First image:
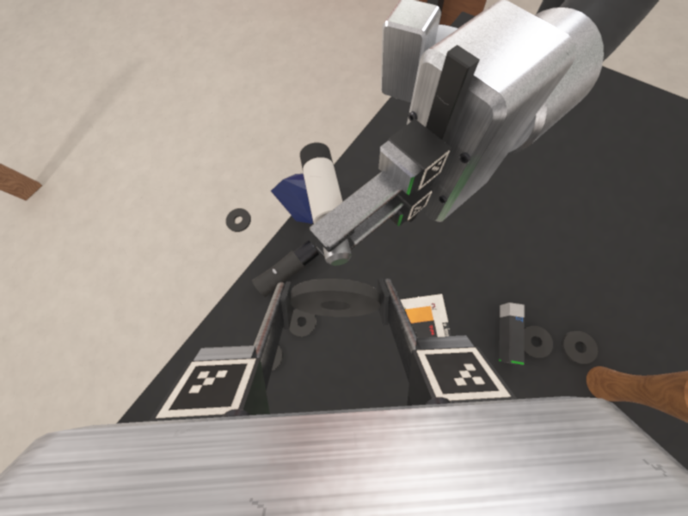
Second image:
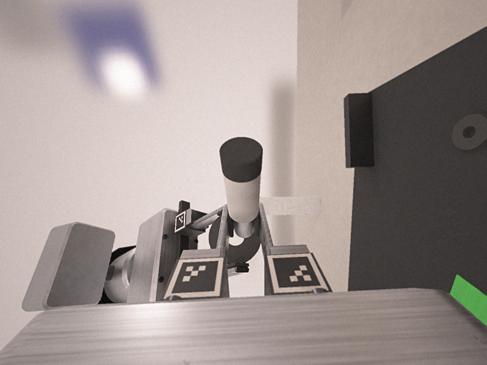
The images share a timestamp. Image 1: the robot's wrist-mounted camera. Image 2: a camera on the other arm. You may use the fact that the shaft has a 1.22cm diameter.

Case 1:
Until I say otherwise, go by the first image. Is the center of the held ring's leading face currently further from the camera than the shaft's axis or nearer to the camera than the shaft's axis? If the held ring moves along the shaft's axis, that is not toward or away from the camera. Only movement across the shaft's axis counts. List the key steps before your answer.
The first image: leading end at (335, 294), shaft at (339, 262)
The second image: leading end at (235, 236), shaft at (244, 230)
Let g be the gap along the axis, d the offset away from the first image's camera, and s the offset to the right in the first image
s ≈ -4.7 mm
In the first image it looks 13.0 mm out along the axis: 0.94 g + 0.34 d + 0.01 s = 13.0
In the second image it looks -6.4 mm across the axis (right is positive): 1.0 d + 0.01 s = -6.4
Solving: g = 16.2 mm, d = -6.4 mm
Answer: nearer

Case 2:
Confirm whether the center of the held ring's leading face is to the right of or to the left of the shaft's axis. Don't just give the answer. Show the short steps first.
Leading end at (335, 294), shaft at (339, 262)
Gap along the axis ≈ 16.1 mm
Pushed straight on, it lands at (328, 259)
Its miss has a component of 10.5 px to the left
Scale that way ≈ 2.23 px/mm
Offset = 10.5 / 2.23 = 4.7 mm
Answer: left

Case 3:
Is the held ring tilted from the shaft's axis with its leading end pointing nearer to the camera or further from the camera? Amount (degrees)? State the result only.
further, 6°

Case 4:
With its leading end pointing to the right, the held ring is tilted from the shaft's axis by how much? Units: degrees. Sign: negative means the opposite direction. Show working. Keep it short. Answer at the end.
Leading end at (335, 294)
10 mm back along its center line: (334, 318)
If it were straight, that would be at (341, 318)
The difference has a component of 6.1 px to the left
At about 2.48 px/mm, that's 6.1 / 2.48 = 2.5 mm
Its tail end leans asin(2.5 / 10) = 14° that way, so its leading end points to the right
Answer: 14
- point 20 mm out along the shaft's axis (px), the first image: (349, 304)
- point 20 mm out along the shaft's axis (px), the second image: (244, 244)
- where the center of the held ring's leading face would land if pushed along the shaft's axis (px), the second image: (233, 224)
